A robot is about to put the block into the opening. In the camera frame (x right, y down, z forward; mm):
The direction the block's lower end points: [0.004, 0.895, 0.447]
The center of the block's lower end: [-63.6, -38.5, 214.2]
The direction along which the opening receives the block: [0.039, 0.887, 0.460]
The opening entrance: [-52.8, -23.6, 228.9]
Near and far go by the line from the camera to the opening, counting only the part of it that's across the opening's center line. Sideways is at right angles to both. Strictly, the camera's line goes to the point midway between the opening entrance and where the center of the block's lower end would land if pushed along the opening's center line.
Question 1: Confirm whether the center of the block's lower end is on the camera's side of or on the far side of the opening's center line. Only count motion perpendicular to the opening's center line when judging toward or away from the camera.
Camera's side
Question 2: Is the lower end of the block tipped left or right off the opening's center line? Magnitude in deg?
2.2° left
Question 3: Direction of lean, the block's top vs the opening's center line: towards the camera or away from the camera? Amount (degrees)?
0.3° away
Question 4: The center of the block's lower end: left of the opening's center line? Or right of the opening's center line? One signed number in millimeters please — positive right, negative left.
-11
